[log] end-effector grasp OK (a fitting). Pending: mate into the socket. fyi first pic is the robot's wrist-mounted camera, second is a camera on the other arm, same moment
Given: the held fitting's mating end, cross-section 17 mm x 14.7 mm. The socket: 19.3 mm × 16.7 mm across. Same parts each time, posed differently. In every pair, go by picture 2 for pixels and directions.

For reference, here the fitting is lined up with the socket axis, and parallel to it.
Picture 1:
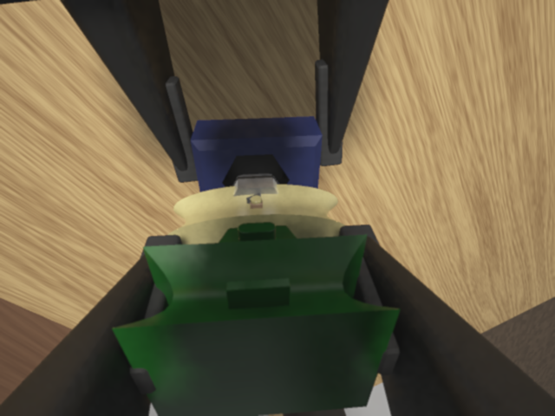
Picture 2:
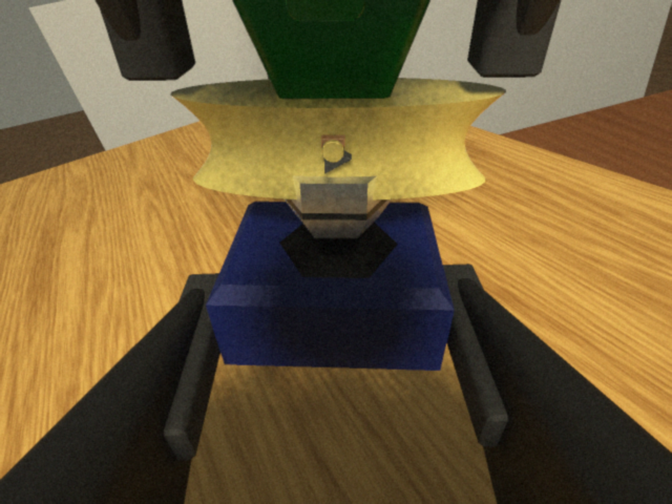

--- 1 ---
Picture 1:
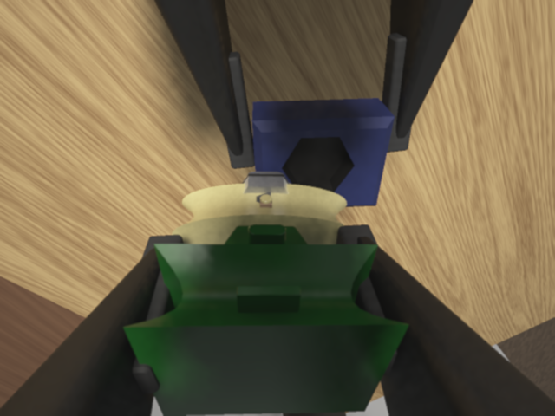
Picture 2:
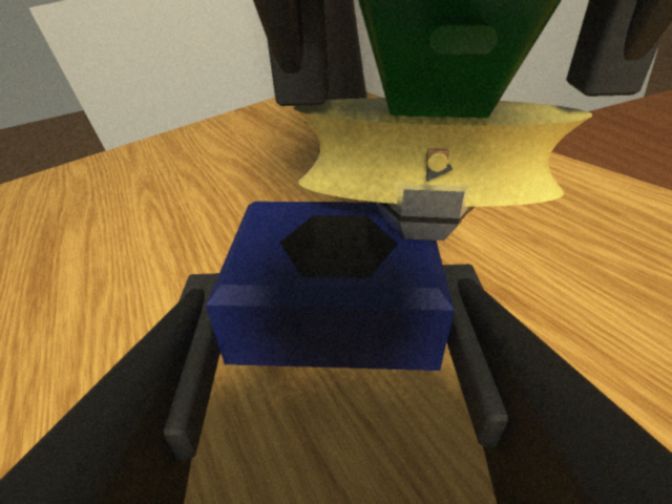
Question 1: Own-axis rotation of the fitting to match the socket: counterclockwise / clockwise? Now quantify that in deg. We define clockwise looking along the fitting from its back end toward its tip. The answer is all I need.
Counterclockwise, 3.0°
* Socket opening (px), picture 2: (338, 243)
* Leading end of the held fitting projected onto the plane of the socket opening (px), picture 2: (421, 224)

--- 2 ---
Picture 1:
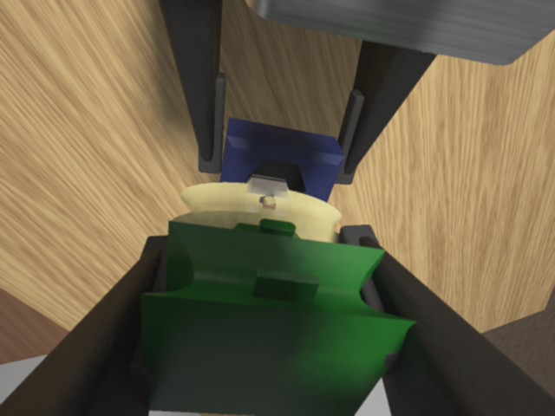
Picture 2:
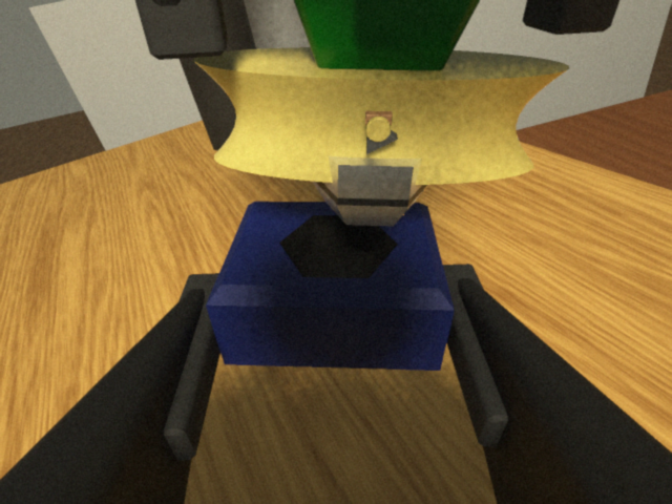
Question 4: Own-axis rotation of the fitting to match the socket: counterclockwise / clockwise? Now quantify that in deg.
Clockwise, 0.5°
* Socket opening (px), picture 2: (338, 243)
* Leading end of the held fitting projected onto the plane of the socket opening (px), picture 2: (367, 252)

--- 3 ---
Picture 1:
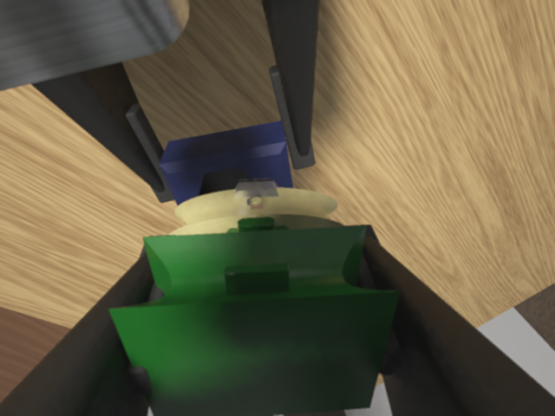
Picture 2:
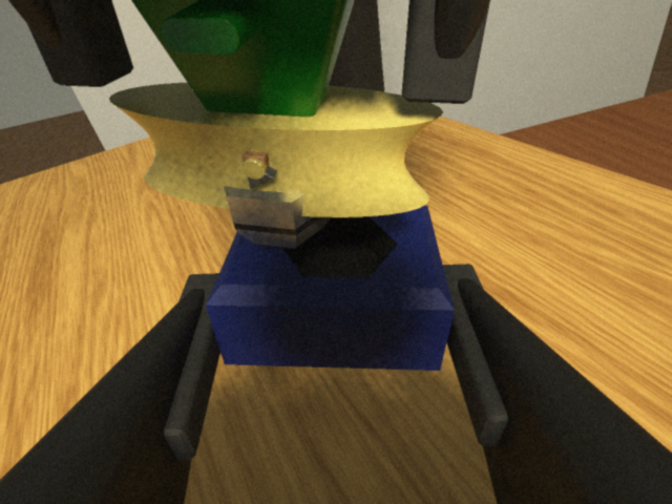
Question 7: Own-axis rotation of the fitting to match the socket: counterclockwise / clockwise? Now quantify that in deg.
Counterclockwise, 8.7°
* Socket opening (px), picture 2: (338, 243)
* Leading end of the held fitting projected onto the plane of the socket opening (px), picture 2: (287, 246)
